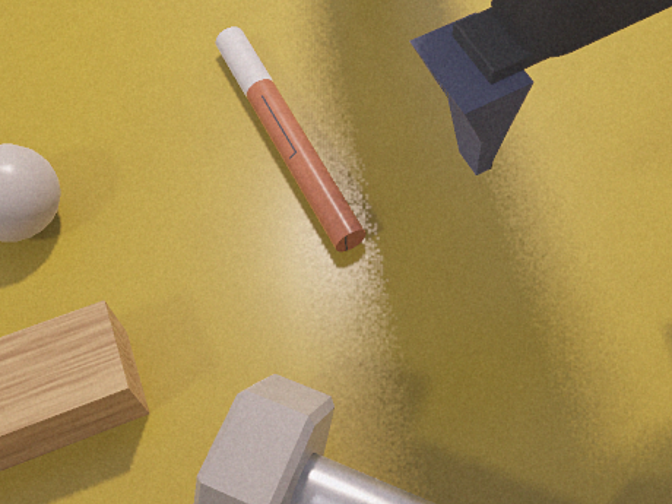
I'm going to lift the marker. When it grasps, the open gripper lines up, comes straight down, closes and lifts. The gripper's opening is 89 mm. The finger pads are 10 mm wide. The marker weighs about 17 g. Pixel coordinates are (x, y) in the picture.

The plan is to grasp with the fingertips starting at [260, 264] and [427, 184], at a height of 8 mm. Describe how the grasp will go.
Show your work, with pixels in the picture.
Way in: clear.
The fingers overlap it by 8 mm from their tips.
Width at the pads: 15 mm
Once gripped, the pads press on it head-on.
Weight: about 17 g
Center of mass: [285, 131], 61 mm horizontally from the middle of where it's gripped
The pads can hold that.
Answer: It's held firmly, and lifts cleanly.
